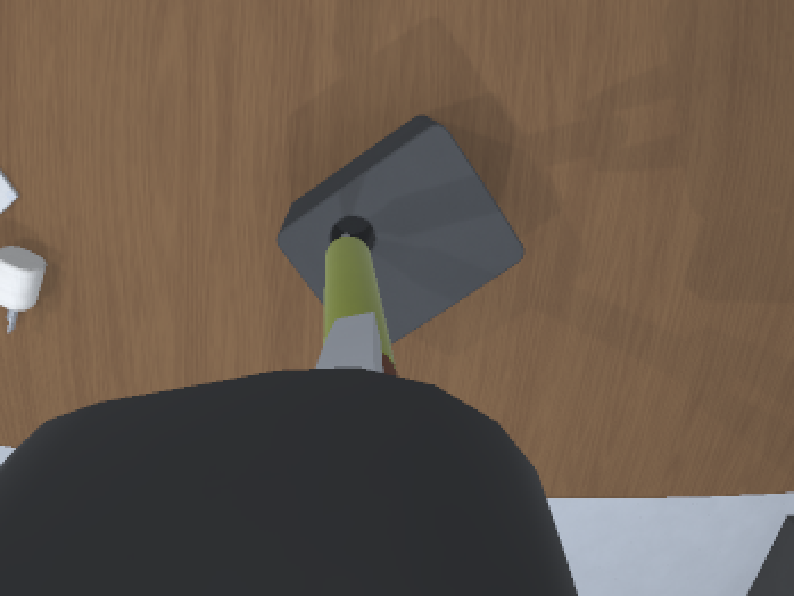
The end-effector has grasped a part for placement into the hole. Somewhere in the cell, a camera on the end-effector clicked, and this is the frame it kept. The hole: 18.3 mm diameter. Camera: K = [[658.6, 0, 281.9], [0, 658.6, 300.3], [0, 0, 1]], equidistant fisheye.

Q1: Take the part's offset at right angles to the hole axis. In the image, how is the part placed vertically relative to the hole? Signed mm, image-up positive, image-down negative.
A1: +2.3 mm
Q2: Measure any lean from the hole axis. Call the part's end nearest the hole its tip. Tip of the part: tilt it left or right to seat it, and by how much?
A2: Right by 1.9°
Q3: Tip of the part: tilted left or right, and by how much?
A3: Left by 1.9°
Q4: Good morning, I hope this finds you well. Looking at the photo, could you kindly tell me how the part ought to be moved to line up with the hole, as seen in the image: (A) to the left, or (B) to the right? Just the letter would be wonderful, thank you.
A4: B
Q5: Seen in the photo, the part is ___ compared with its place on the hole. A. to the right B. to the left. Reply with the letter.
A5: B
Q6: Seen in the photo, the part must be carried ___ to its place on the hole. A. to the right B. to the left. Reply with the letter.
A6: A
